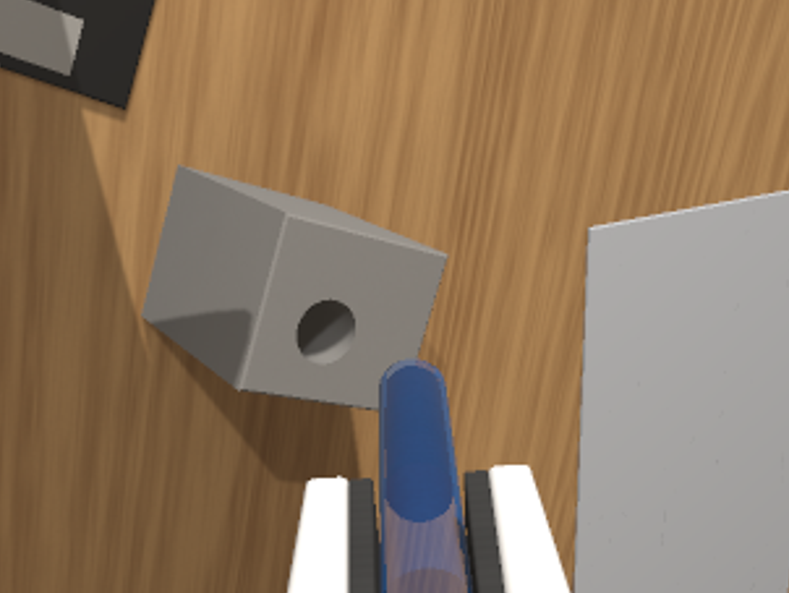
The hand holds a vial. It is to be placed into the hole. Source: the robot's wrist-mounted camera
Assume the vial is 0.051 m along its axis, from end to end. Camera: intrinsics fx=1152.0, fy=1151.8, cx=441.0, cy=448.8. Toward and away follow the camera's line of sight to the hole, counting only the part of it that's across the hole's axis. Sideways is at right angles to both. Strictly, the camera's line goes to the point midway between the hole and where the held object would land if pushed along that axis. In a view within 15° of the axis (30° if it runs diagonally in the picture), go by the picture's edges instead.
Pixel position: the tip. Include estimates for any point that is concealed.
(412, 386)

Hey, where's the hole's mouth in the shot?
(326, 332)

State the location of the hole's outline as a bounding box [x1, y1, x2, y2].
[296, 299, 355, 364]

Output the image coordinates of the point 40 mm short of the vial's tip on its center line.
(423, 546)

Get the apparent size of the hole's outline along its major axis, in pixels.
66 px

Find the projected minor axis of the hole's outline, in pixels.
57 px

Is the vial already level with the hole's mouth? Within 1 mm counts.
no

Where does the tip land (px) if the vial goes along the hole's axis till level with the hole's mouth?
(327, 336)

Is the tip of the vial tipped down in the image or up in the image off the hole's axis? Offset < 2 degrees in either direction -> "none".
up

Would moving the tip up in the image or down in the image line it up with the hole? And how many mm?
up, 0.5 mm

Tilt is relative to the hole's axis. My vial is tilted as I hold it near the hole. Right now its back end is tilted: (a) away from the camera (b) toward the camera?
b

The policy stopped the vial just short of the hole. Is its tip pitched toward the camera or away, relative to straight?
Its tip is pitched away from the camera.

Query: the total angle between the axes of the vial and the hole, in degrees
30 degrees
